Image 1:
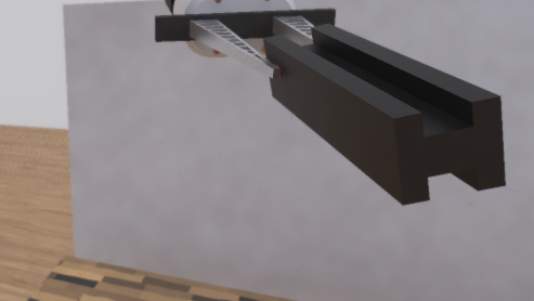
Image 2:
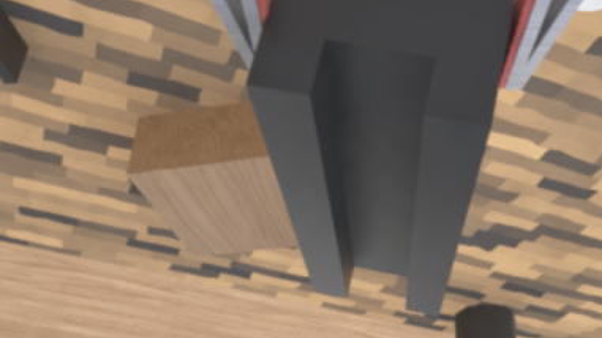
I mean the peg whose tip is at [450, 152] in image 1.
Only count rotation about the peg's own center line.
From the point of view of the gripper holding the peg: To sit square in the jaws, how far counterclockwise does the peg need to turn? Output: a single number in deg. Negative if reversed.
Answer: 11
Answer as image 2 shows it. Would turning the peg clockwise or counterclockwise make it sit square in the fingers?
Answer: Counterclockwise
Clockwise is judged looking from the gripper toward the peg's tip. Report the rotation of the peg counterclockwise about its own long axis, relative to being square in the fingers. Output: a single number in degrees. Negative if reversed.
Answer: -11
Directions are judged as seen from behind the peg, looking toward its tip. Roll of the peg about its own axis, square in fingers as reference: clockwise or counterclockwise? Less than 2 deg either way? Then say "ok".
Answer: Clockwise
